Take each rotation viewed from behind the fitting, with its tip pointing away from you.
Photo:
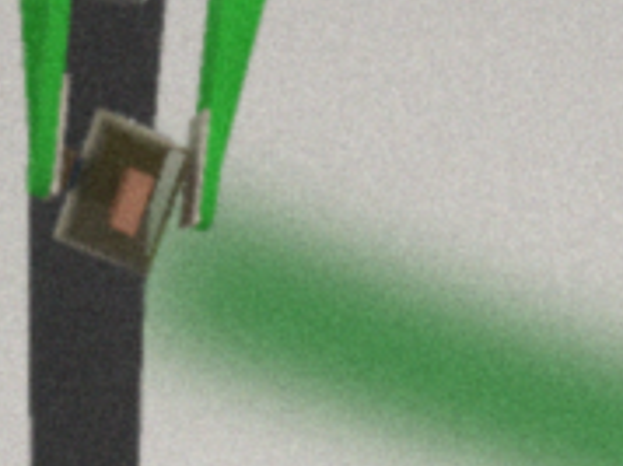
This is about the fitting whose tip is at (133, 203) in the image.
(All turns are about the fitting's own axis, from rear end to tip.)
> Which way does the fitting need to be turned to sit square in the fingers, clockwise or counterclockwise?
Clockwise
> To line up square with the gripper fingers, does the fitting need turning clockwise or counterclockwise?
Clockwise
